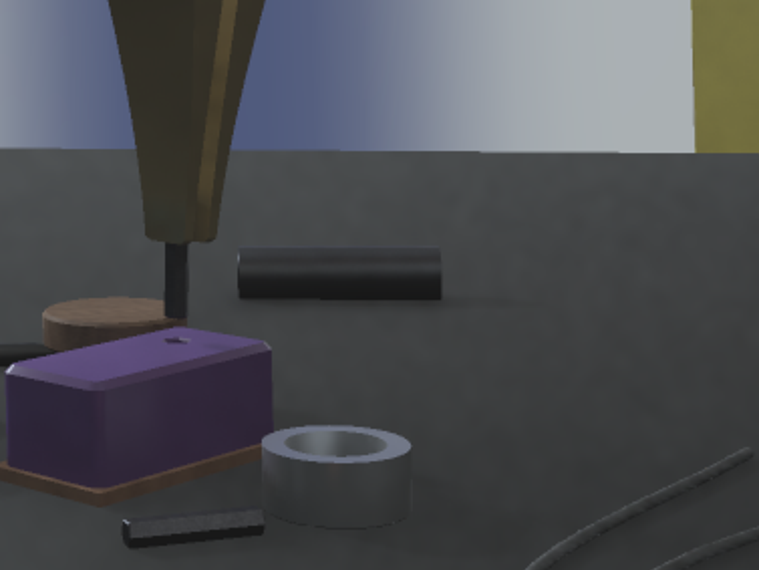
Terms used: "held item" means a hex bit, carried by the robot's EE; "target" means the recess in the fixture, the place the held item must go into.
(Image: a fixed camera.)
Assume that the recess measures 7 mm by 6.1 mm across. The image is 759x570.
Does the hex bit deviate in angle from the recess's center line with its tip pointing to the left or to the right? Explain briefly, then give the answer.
Tip at (176, 317)
10 mm back along its center line: (176, 278)
If it were straight, that would be at (175, 278)
The difference has a component of 1.8 px to the right
At about 3.88 px/mm, that's 1.8 / 3.88 = 0.5 mm
Its top leans asin(0.5 / 10) = 3° that way, so its tip points to the left
=> left
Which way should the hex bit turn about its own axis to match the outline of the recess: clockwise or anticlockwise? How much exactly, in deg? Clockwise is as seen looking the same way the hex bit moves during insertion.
Unclear from this view: somewhere between 20 degrees clockwise and 18 degrees anticlockwise. I'd look again from closer, or from another side.
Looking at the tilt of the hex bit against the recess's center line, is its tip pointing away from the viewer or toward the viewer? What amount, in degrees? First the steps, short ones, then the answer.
If it were straight, the hex bit would be seen about 79° from end-on
It's seen about 81° from end-on
Its top leans 81 - 79 = 2° away from the viewer, so its tip points toward the viewer
=> toward, 2 degrees
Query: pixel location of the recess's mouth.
(176, 340)
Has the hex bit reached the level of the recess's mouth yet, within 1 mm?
no
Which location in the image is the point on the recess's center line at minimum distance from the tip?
(175, 317)
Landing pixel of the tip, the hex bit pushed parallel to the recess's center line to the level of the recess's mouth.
(176, 340)
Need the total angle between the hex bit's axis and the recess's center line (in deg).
3 degrees
